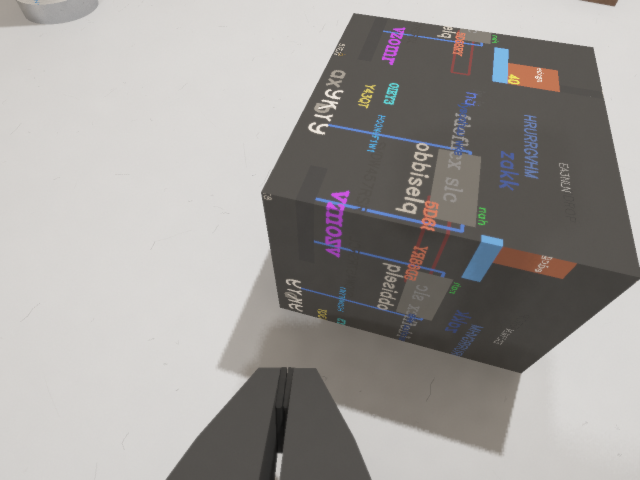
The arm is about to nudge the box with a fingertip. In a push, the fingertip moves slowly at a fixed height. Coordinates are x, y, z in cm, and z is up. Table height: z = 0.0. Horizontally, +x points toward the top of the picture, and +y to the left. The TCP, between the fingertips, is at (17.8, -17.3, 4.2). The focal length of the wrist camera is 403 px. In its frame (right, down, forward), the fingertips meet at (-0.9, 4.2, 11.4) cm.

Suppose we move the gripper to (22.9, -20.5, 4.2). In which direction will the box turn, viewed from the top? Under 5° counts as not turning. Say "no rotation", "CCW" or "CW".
no rotation
